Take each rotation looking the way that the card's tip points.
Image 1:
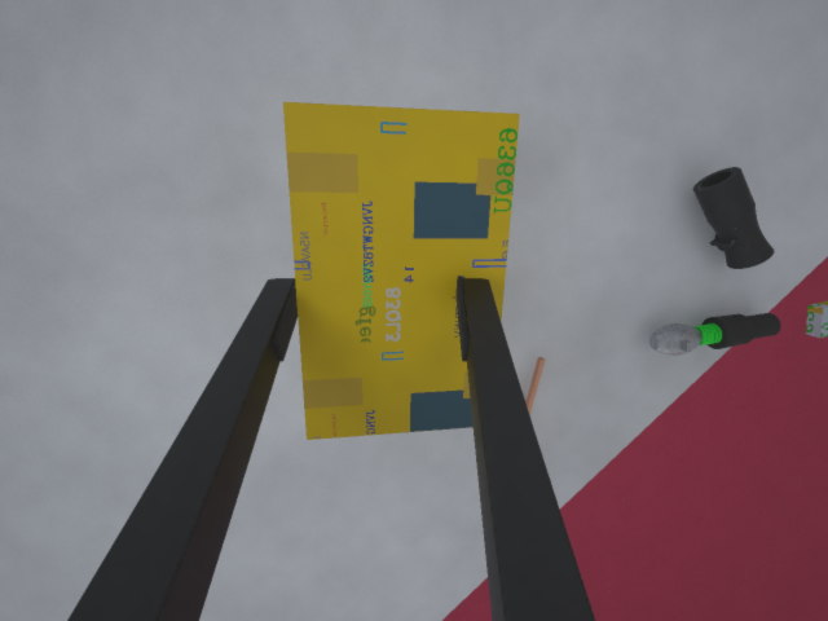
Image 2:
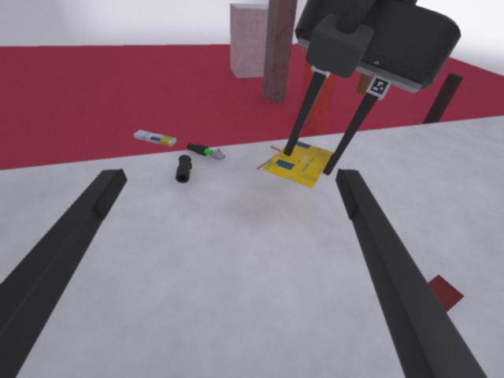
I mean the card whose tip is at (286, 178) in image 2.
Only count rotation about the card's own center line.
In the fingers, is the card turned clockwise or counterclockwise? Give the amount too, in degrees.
9 deg clockwise
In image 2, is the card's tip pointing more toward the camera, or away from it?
toward
